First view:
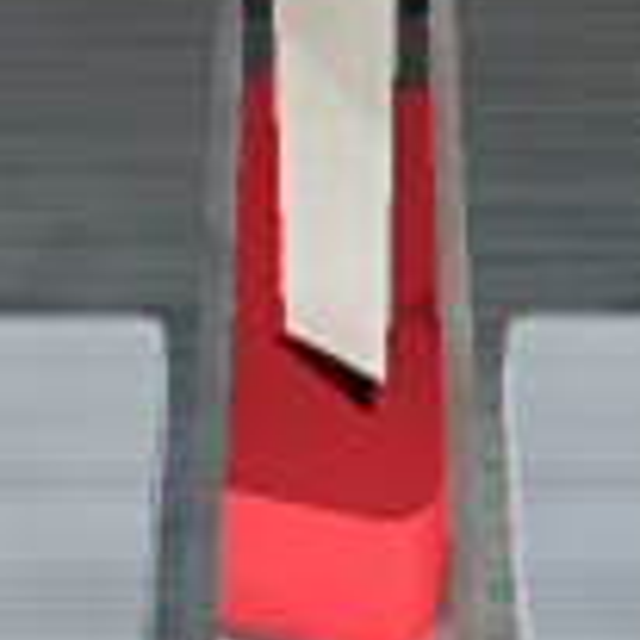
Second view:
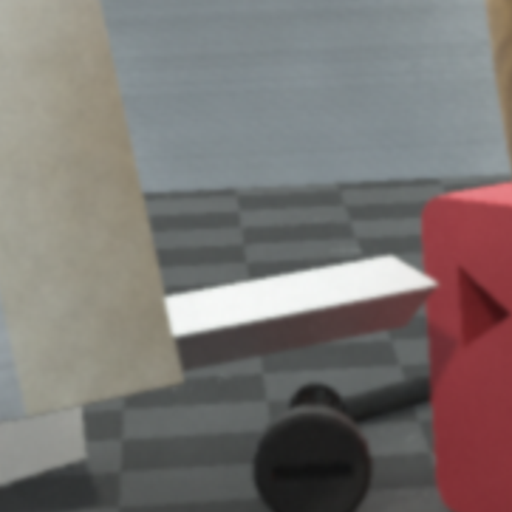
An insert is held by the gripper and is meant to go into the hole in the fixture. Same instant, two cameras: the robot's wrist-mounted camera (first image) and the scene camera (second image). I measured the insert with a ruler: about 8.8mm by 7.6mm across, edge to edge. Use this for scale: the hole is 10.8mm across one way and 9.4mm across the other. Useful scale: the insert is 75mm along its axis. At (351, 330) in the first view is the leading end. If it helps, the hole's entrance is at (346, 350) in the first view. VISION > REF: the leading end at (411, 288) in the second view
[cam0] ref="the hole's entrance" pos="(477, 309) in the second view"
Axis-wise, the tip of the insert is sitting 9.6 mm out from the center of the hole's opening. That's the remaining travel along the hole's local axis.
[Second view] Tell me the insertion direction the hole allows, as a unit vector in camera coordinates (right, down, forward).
[0.66, -0.25, 0.71]
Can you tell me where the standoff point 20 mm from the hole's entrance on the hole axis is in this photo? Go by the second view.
(356, 334)
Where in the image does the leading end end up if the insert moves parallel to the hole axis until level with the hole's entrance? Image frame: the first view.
(350, 396)
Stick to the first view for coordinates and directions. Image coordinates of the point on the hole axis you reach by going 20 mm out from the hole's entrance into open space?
(346, 205)
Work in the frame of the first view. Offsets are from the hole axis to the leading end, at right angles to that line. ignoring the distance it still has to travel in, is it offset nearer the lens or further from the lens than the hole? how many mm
nearer the lens, 4.1 mm
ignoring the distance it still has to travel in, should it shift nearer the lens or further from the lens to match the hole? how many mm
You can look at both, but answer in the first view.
further from the lens, 4.1 mm
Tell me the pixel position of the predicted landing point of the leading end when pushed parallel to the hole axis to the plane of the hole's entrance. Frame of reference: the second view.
(468, 277)
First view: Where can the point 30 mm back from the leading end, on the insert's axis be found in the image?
(352, 87)
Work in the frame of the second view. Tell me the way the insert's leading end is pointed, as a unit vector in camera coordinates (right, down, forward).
[0.66, -0.24, 0.71]
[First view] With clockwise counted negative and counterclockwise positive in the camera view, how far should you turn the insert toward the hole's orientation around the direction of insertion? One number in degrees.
-12.4°
